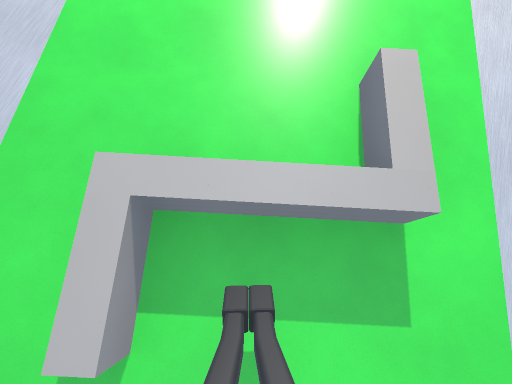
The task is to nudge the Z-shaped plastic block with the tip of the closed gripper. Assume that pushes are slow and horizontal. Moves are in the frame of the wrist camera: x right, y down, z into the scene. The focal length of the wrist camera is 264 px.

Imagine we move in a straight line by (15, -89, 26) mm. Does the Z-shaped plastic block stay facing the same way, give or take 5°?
Yes.
